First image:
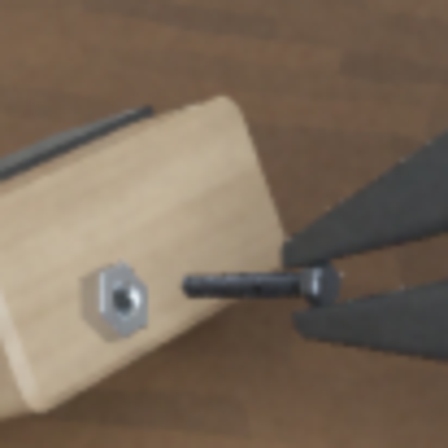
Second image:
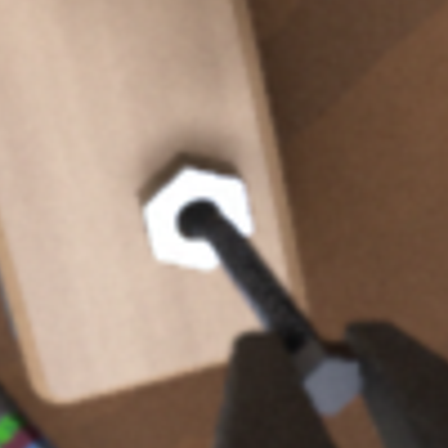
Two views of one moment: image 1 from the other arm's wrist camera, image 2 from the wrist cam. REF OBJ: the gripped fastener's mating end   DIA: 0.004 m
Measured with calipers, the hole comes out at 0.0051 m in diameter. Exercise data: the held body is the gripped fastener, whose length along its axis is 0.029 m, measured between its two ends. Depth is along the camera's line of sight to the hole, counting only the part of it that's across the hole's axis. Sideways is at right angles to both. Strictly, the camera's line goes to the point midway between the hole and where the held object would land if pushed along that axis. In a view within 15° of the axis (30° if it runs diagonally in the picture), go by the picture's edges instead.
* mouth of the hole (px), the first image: x=125, y=299
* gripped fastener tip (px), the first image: x=188, y=286
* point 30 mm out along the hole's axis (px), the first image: x=264, y=267
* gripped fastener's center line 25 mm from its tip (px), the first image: x=307, y=284
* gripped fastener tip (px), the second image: x=219, y=230
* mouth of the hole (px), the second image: x=199, y=220
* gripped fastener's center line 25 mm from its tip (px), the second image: x=312, y=361
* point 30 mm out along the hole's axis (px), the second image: x=256, y=362
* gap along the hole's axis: 10 mm
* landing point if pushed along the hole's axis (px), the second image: x=200, y=187
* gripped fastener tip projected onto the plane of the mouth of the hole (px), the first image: x=141, y=297
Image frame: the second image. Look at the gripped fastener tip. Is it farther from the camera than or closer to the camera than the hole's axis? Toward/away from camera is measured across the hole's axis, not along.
closer
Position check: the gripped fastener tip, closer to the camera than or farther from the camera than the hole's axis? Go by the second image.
closer
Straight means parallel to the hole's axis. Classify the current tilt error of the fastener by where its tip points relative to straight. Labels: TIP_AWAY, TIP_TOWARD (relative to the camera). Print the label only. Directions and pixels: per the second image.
TIP_TOWARD
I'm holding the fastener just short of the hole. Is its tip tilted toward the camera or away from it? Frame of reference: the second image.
Toward the camera.
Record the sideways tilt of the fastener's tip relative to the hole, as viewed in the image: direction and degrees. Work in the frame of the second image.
Left, 7°
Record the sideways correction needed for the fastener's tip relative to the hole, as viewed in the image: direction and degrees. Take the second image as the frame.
Right, 7°
